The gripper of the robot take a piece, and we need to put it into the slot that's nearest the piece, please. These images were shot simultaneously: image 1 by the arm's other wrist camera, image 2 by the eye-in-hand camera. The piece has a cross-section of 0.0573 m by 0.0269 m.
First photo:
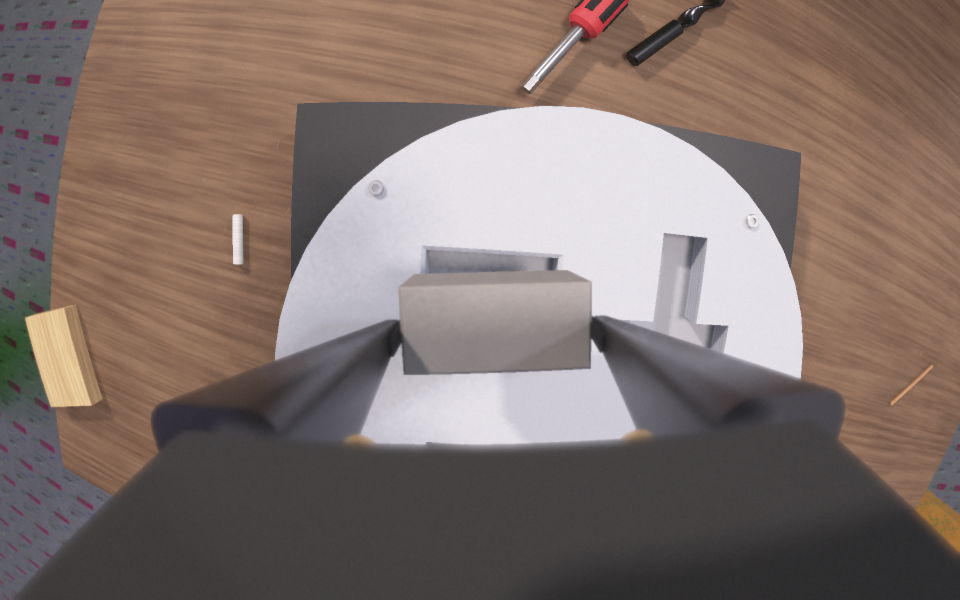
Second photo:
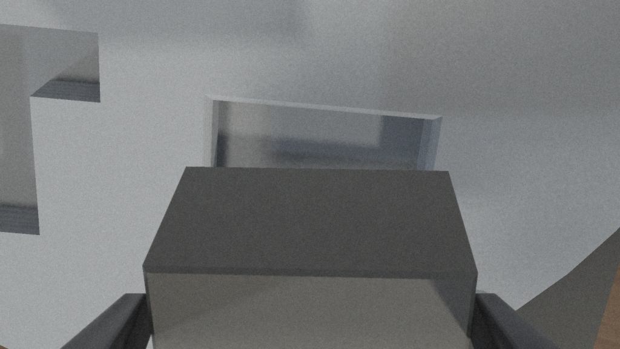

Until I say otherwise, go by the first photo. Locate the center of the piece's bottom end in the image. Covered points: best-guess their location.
(492, 307)
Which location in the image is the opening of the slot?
(490, 286)
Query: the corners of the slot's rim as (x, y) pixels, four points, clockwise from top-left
(425, 250), (558, 258), (553, 322), (423, 314)
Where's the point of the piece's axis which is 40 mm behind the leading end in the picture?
(497, 330)
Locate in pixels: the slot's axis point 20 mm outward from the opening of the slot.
(490, 295)
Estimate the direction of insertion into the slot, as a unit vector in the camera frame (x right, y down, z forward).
[0.00, -0.21, 0.98]
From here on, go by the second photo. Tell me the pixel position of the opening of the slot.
(318, 162)
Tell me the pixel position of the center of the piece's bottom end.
(316, 219)
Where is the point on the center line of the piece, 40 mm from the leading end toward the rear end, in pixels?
(308, 334)
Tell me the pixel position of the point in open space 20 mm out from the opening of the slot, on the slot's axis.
(317, 193)
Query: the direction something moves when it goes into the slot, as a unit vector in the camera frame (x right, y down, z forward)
[0.02, -0.40, 0.91]
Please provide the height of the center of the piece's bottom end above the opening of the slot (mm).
36 mm
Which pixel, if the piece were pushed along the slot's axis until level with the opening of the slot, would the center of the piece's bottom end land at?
(317, 158)
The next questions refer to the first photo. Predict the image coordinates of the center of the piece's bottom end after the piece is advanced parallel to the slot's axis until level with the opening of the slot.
(490, 289)
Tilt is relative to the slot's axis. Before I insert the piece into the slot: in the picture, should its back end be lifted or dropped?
Dropped
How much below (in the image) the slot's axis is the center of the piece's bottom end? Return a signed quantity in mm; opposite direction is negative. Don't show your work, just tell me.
1
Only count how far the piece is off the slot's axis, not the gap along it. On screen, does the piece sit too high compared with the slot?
No
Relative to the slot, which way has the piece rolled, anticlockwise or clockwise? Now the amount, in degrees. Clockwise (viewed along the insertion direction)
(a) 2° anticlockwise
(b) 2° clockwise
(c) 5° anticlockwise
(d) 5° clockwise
c
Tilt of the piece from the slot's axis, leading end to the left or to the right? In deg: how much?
Left, 1°
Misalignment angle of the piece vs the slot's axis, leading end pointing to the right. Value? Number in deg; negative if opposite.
-1
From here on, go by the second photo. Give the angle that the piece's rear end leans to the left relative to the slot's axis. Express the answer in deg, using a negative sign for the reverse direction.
1
